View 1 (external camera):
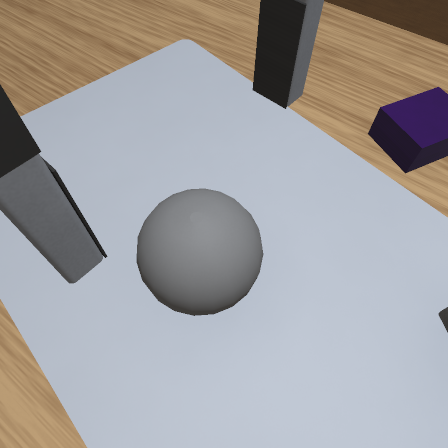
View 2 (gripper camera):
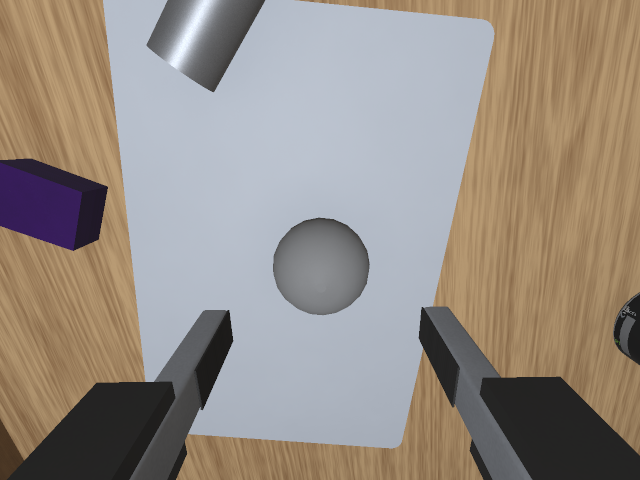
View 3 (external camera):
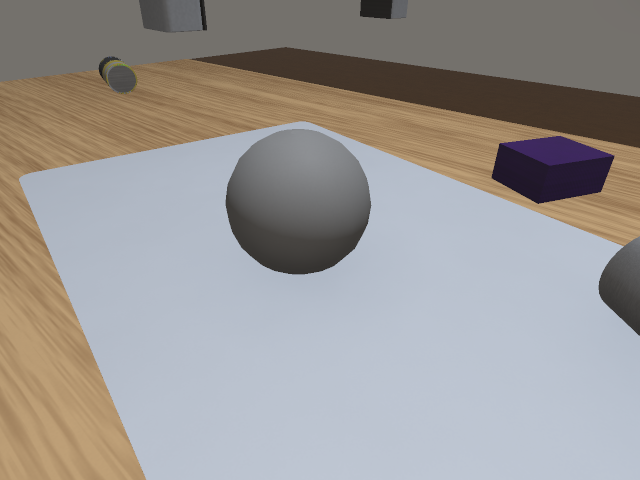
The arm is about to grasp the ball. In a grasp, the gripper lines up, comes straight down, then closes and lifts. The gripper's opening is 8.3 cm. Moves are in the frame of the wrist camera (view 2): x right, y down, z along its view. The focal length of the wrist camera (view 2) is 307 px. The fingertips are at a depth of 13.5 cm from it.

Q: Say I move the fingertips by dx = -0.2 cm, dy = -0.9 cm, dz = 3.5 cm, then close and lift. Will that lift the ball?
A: No.
